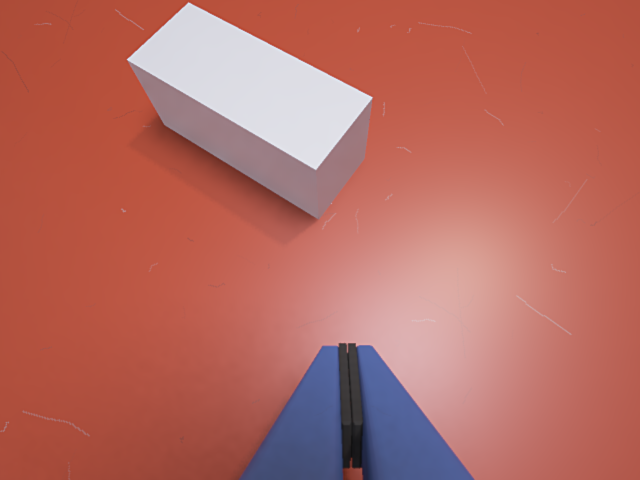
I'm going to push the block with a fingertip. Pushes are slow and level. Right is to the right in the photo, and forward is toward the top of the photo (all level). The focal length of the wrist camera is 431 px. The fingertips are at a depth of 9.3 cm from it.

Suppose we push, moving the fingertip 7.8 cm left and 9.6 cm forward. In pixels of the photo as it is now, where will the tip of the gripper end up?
(82, 35)

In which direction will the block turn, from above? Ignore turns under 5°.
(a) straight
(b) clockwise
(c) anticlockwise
a

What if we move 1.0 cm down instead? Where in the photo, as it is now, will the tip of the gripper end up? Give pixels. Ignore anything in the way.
(345, 367)

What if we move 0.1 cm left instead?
(339, 363)
